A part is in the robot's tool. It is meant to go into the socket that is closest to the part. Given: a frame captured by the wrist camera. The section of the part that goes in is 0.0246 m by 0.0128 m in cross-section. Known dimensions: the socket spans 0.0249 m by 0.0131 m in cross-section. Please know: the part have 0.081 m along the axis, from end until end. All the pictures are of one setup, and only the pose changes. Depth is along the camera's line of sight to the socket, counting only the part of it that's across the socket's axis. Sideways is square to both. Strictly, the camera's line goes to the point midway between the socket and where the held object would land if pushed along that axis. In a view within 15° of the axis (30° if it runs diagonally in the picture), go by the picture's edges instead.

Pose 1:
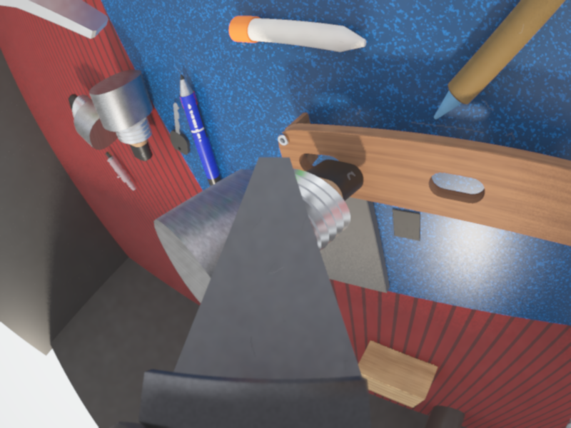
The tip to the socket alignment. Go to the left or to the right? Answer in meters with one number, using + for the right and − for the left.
-0.0104
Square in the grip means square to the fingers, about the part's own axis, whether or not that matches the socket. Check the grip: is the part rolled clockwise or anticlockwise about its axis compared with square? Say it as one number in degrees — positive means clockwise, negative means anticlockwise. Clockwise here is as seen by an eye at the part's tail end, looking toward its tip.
-20.3
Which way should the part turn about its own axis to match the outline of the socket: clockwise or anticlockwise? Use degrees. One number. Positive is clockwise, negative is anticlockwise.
2.4
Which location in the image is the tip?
(342, 173)

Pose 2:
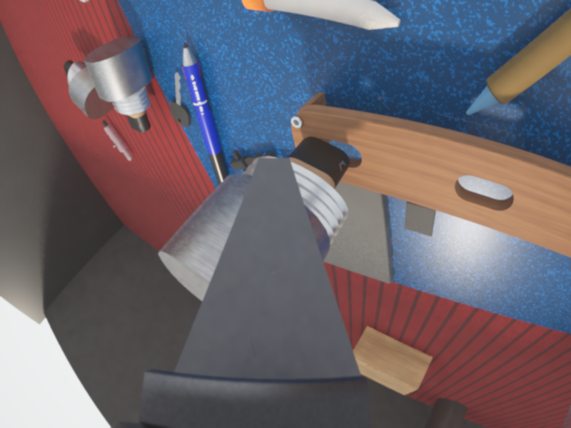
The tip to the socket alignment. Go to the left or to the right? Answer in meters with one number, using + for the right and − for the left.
0.0037
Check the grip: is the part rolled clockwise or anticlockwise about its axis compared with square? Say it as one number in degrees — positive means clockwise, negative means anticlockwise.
7.4
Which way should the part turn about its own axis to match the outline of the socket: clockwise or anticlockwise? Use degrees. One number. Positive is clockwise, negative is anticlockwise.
-19.9
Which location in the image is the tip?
(326, 152)

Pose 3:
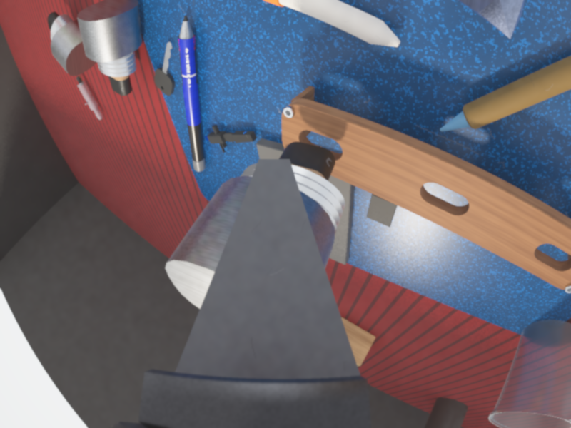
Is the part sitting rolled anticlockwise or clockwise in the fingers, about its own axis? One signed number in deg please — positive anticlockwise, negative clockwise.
0.1
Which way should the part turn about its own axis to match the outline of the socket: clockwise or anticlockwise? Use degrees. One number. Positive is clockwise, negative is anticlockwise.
0.0
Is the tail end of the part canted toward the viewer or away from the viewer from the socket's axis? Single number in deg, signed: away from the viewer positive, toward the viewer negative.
-7.4
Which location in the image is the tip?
(310, 154)
